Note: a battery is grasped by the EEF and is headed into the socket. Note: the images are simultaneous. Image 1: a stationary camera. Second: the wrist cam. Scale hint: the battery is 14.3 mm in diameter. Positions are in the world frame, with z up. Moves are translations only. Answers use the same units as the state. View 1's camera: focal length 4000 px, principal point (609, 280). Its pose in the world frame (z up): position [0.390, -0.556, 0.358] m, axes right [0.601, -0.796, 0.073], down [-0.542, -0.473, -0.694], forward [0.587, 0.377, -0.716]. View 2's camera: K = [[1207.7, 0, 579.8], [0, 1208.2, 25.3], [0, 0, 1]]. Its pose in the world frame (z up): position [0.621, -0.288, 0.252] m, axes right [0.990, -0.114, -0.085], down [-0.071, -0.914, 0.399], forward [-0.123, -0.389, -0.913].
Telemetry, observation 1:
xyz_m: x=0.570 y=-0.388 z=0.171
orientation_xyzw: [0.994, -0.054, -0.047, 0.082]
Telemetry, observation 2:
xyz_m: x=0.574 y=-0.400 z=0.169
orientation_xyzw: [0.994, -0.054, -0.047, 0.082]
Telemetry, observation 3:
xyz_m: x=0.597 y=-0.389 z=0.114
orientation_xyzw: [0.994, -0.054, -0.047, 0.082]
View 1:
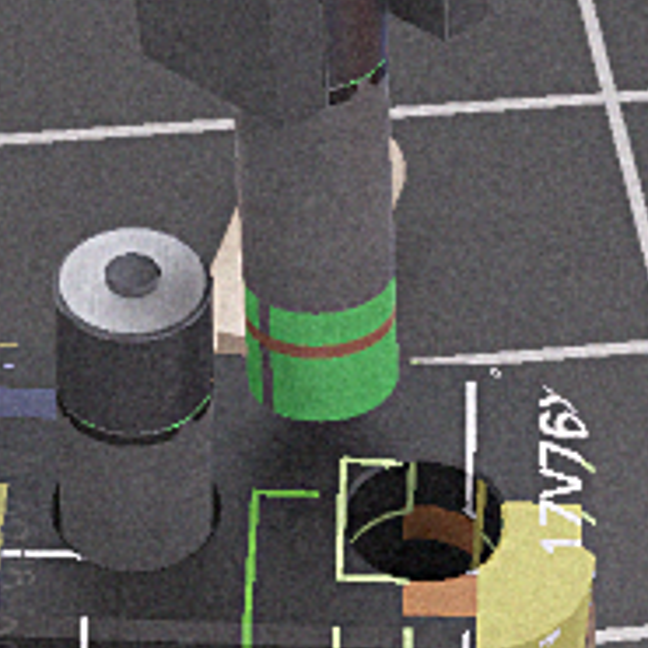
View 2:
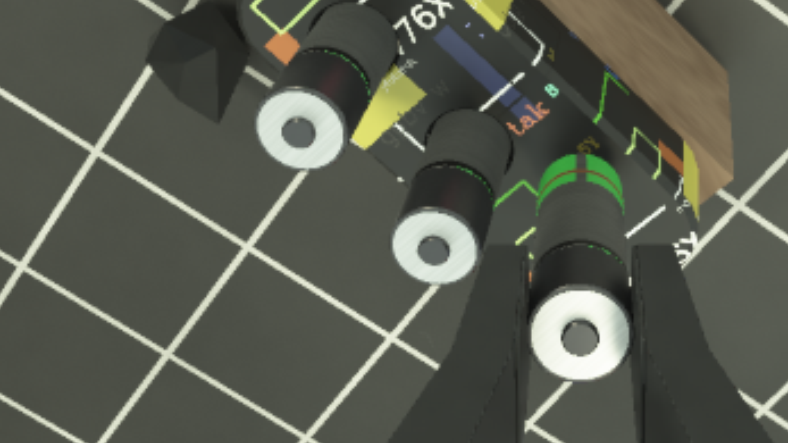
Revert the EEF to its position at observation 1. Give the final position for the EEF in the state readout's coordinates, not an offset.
x=0.570 y=-0.388 z=0.171
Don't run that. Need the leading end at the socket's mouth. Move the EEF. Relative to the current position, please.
x=-0.003 y=-0.015 z=-0.006
